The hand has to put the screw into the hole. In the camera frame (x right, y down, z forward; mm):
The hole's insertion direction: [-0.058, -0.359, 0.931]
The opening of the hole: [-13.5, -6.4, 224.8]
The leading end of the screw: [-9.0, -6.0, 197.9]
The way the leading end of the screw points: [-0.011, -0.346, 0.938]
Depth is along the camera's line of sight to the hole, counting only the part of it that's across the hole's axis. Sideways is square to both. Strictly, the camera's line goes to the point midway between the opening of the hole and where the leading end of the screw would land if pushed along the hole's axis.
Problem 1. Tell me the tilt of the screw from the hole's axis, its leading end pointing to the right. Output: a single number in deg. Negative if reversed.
3
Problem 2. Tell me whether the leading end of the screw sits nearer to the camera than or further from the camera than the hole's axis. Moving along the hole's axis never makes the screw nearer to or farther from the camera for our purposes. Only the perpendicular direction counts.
Nearer
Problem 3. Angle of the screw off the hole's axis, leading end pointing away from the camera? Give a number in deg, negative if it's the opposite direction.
1
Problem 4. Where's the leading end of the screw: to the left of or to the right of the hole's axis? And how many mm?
Right, 3 mm
